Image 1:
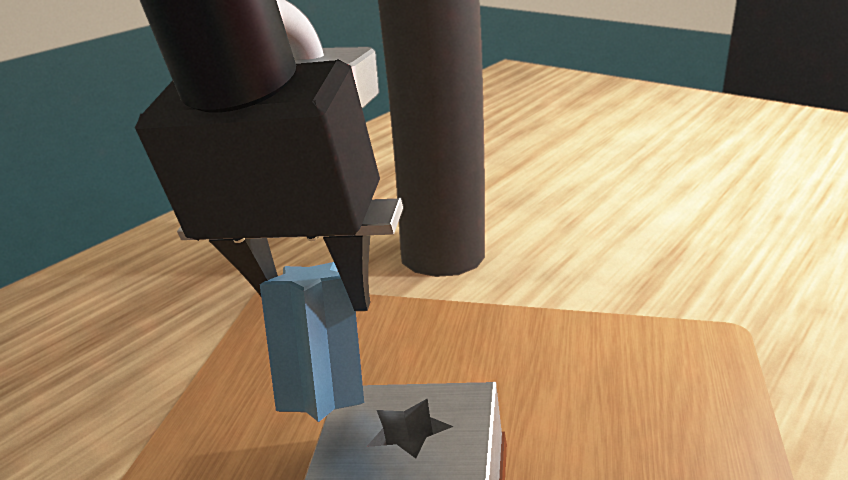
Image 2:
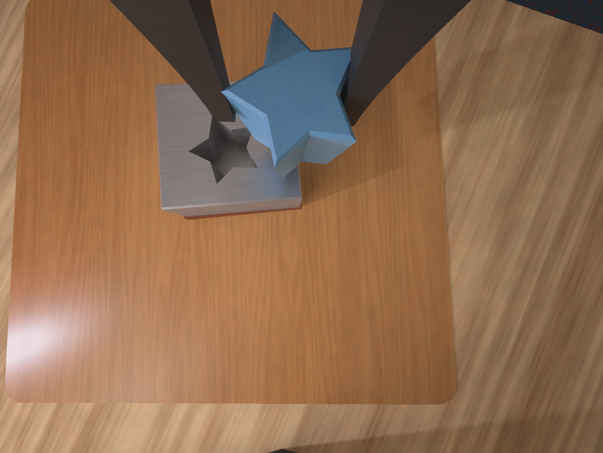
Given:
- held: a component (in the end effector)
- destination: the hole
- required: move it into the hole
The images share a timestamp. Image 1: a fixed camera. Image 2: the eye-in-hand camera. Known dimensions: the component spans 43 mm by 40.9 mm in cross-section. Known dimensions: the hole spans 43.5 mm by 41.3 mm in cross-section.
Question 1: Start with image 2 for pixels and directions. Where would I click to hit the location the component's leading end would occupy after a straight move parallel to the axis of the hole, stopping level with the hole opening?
(294, 149)
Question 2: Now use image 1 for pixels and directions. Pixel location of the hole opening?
(407, 427)
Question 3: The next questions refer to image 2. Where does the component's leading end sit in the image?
(295, 140)
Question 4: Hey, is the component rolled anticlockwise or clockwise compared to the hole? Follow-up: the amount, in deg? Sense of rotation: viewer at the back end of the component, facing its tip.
5 degrees clockwise
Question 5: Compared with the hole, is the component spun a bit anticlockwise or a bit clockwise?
clockwise
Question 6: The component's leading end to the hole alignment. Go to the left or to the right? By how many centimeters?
4.1 cm left
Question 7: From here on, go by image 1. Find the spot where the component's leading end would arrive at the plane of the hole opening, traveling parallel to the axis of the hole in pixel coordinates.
(326, 423)
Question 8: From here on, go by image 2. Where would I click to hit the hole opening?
(226, 148)
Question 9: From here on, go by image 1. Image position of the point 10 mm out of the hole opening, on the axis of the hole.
(405, 411)
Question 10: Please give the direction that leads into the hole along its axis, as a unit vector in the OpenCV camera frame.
[0.13, 0.88, 0.46]
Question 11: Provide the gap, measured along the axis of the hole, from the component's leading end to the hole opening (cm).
1.4
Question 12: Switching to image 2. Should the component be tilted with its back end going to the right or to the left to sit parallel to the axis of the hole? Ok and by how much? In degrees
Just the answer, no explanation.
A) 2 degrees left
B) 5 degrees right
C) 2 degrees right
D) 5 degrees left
B
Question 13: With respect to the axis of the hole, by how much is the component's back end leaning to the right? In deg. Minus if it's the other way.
-5
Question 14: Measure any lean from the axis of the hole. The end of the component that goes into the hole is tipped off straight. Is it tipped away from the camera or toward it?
away
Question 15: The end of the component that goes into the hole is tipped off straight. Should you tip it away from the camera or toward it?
toward
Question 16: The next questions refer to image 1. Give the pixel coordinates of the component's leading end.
(321, 402)
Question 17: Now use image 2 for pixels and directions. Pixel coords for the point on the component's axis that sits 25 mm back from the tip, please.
(295, 129)
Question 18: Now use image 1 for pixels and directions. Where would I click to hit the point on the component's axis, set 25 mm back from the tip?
(316, 355)
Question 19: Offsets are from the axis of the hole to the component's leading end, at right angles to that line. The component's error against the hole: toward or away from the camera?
Away
